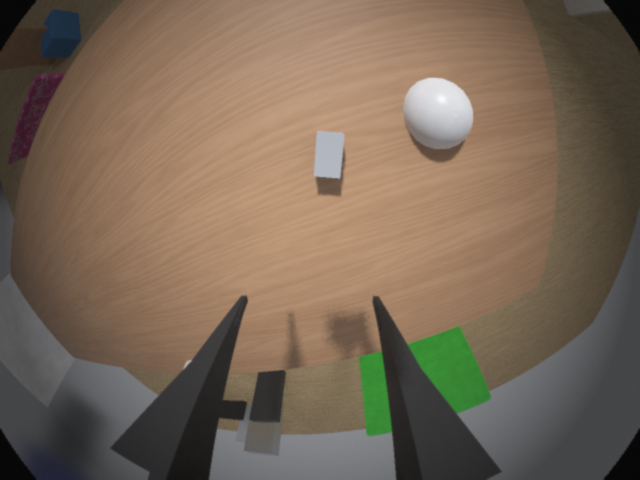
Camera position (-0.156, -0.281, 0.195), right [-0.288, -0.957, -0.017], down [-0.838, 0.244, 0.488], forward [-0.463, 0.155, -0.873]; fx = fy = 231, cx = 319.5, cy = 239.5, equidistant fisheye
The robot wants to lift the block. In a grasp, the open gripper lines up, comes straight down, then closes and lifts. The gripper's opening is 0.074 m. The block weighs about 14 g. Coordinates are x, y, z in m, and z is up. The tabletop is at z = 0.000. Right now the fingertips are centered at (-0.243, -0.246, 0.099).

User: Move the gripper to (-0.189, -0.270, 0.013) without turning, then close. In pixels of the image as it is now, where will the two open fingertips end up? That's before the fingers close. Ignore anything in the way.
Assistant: (277, 168) and (369, 166)

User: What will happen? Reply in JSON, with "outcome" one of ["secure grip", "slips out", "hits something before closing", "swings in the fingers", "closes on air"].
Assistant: {"outcome": "secure grip"}
